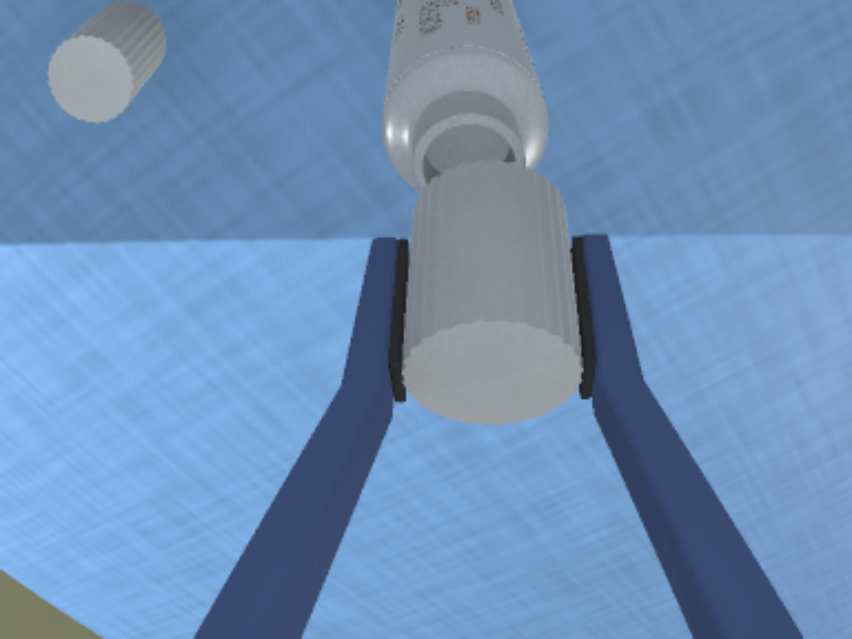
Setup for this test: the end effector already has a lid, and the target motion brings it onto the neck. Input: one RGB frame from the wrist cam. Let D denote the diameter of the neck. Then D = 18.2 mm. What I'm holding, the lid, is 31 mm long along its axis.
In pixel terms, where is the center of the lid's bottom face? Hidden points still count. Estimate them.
(489, 218)

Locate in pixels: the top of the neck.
(469, 166)

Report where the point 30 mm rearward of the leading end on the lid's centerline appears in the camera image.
(492, 372)

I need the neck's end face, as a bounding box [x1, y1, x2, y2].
[412, 114, 525, 215]

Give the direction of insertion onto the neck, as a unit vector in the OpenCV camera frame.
[-0.05, -0.56, 0.83]

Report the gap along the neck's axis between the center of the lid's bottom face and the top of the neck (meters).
0.0047 m

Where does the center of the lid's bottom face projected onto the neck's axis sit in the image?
(470, 180)

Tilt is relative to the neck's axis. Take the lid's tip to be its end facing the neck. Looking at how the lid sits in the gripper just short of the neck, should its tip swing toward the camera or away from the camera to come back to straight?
Its tip should swing 12° away from the camera.

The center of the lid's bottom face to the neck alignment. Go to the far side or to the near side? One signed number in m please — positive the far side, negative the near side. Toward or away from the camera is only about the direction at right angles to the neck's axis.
-0.0072

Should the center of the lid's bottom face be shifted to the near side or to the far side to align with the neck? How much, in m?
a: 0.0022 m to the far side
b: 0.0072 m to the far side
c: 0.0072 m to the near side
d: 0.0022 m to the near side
c

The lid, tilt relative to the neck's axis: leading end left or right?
right

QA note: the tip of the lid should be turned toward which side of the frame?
Left
